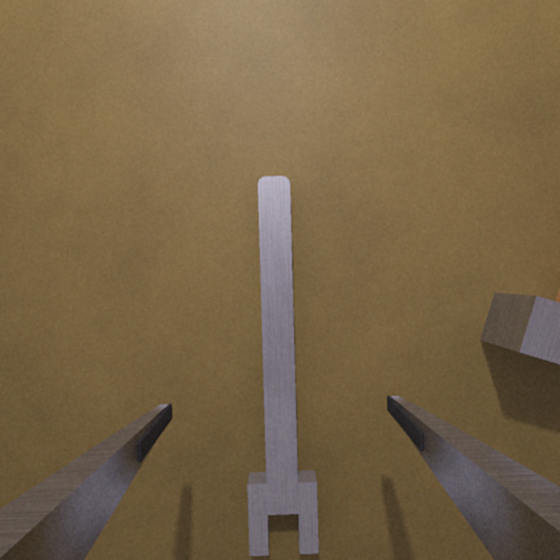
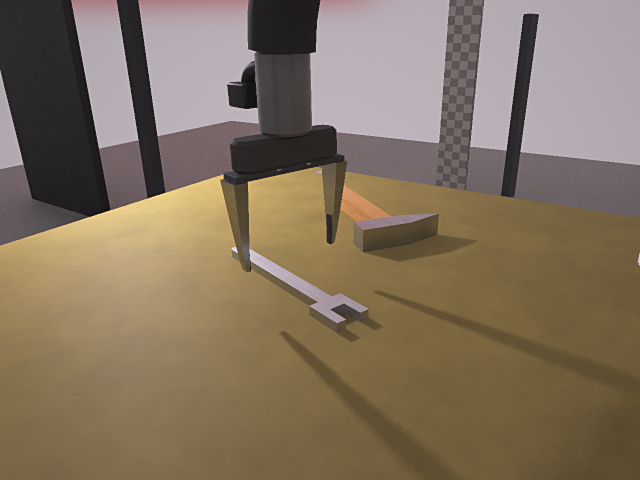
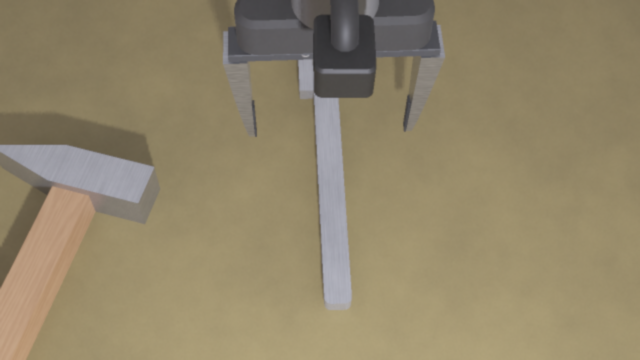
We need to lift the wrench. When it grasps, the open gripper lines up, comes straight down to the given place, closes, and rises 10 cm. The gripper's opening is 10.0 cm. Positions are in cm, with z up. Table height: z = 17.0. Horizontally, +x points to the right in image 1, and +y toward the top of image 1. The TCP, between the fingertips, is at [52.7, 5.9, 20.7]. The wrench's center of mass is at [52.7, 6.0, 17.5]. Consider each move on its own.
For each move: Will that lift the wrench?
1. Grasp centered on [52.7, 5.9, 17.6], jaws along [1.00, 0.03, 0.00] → Yes.
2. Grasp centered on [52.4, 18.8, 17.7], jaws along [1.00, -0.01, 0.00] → No.
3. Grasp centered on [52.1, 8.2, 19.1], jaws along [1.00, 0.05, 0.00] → No.
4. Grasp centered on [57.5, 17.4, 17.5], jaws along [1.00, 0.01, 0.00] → No.
